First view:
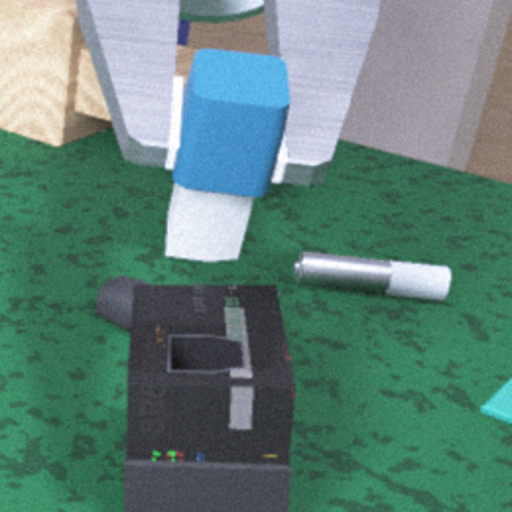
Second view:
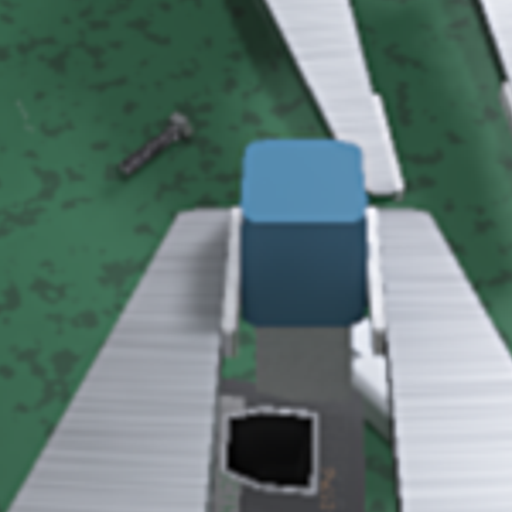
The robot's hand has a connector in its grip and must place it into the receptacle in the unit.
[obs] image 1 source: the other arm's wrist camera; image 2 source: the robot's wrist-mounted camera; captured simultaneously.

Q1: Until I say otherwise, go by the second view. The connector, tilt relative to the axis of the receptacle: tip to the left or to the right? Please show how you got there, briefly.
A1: Tip at [304, 369]
30 mm back along its center line: [304, 208]
If it were straight, that would be at [340, 239]
The difference has a component of 44.2 px to the left
At about 7.52 px/mm, that's 44.2 / 7.52 = 5.9 mm
Its back end leans asin(5.9 / 30) = 11° that way, so its tip points to the right
Answer: Right

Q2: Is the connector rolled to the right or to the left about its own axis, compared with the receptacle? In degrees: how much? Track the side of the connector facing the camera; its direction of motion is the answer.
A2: 1° left

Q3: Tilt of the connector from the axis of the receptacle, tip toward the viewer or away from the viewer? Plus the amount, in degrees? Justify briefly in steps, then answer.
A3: Tip at [304, 369]
30 mm back along its center line: [304, 208]
If it were straight, that would be at [340, 239]
The difference has a component of 25.8 px away from the viewer
At about 5.4 px/mm, that's 25.8 / 5.4 = 4.8 mm
Its back end leans asin(4.8 / 30) = 9° that way, so its tip points toward the viewer
Answer: 9° toward
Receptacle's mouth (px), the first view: [206, 353]
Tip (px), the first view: [201, 240]
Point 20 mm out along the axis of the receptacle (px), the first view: [209, 264]
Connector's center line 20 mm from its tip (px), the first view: [223, 150]
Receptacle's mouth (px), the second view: [269, 448]
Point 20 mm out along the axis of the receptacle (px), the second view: [288, 380]
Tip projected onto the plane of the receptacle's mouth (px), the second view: [279, 454]
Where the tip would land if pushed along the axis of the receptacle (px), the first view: [197, 351]

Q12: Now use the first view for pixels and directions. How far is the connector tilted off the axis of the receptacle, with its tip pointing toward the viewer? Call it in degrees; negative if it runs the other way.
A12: -11

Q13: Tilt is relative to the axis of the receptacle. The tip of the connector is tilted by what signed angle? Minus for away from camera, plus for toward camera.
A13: -11°
